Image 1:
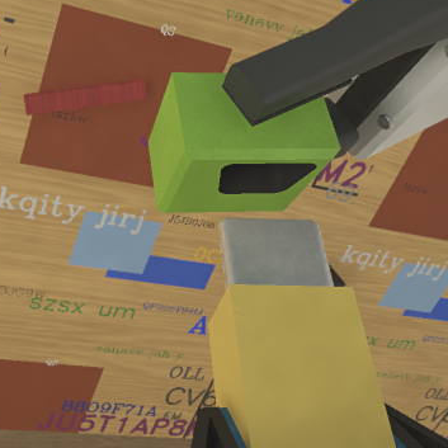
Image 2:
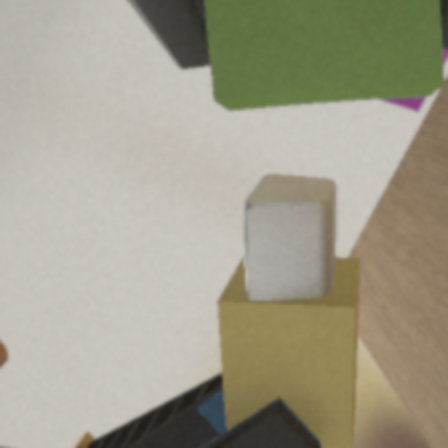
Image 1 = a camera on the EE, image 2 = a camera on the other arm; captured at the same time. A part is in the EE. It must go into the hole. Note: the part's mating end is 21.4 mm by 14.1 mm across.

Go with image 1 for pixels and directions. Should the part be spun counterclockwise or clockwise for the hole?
Clockwise
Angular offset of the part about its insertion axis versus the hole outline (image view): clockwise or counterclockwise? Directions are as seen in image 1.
counterclockwise
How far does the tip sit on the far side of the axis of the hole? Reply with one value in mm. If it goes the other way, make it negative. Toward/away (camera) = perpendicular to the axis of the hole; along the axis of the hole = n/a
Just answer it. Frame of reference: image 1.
-4
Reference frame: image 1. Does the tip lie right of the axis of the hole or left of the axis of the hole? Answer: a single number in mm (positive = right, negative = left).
-3
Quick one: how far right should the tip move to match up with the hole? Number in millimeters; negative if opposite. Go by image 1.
3
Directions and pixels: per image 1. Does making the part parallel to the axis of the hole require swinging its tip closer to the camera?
Yes
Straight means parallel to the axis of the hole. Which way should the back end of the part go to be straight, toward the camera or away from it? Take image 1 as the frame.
Away from the camera, by 7°.
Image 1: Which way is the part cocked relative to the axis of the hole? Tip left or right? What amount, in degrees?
Right, 3°
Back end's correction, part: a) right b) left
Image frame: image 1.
a
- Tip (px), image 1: (261, 233)
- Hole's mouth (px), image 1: (261, 179)
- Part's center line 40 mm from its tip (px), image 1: (297, 435)
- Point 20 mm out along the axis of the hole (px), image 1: (280, 259)
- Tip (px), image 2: (293, 188)
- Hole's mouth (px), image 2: (300, 102)
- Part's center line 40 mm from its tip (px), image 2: (295, 387)
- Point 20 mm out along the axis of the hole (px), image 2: (310, 221)
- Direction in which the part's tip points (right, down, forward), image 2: [0.01, -0.92, -0.39]
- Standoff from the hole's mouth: 15 mm
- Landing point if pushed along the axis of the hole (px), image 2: (286, 102)
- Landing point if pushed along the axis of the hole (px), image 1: (247, 174)
